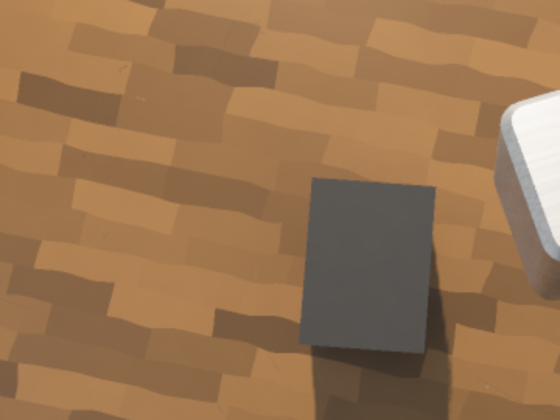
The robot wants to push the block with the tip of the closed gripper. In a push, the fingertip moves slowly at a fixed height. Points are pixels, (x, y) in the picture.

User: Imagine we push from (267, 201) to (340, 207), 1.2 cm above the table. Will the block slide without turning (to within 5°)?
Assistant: No
